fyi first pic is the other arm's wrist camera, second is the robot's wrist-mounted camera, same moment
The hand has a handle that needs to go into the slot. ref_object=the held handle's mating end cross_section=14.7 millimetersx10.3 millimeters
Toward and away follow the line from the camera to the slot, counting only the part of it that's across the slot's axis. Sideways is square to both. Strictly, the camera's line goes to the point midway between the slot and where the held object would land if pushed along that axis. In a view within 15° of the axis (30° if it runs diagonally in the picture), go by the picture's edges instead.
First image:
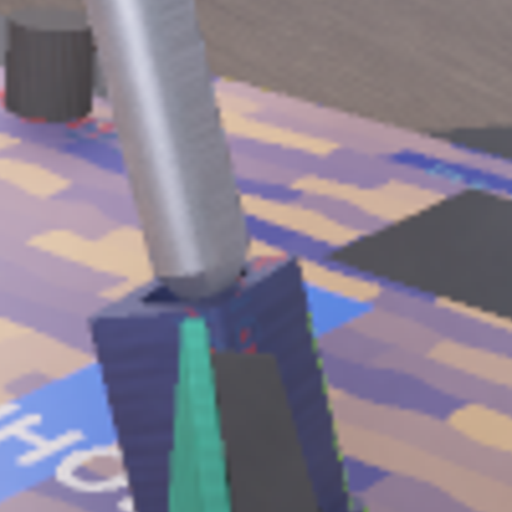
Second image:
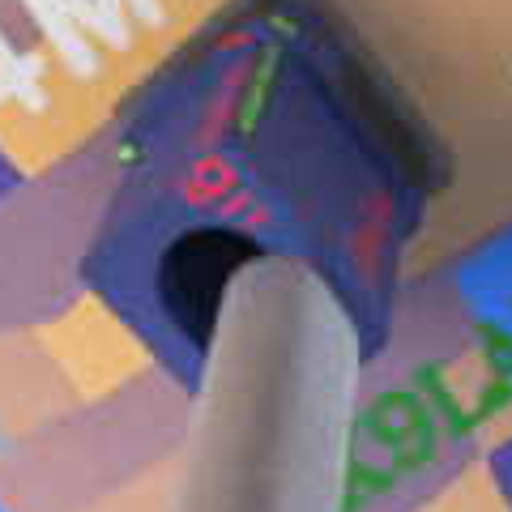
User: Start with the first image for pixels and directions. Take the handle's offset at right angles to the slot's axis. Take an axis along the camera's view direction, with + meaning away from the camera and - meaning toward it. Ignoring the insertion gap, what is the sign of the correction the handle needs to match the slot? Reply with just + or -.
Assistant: +
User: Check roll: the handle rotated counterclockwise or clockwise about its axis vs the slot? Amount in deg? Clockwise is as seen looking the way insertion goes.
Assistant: clockwise, 7 degrees
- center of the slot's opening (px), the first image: [194, 285]
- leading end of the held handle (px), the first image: [208, 288]
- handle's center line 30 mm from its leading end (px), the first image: [154, 61]
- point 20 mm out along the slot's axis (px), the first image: [160, 138]
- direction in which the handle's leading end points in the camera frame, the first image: [0.25, 0.94, 0.25]
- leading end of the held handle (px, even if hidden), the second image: [295, 310]
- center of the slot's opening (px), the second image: [235, 305]
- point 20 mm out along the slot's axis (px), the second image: [209, 391]
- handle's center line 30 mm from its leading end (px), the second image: [268, 453]
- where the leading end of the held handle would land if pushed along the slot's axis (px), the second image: [295, 309]
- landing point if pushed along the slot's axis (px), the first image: [209, 291]
